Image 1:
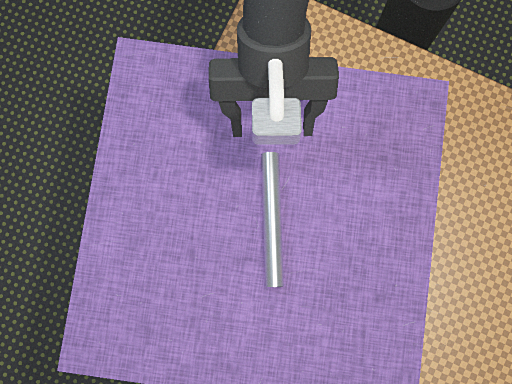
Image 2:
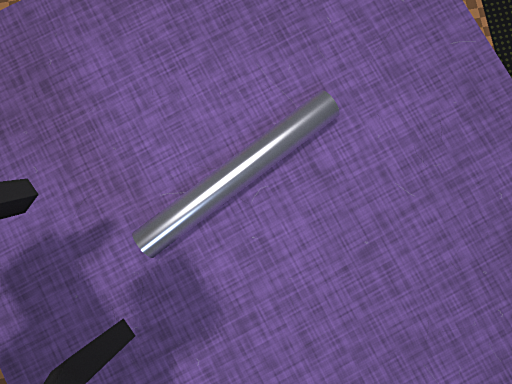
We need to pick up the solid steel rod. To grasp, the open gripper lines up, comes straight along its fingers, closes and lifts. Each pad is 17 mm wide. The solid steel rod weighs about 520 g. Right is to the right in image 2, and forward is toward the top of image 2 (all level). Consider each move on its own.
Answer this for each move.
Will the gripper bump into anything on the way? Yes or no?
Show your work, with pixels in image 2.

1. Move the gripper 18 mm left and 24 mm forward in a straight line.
Path of the gripper's tip: (72, 263) to (38, 213)
Height above the table: 86 mm to 86 mm
Nothing is in the way.
Answer: No

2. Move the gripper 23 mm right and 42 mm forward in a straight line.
Path of the gripper's tip: (72, 263) to (123, 177)
Height above the table: 86 mm to 86 mm
Nothing is in the way.
Answer: No
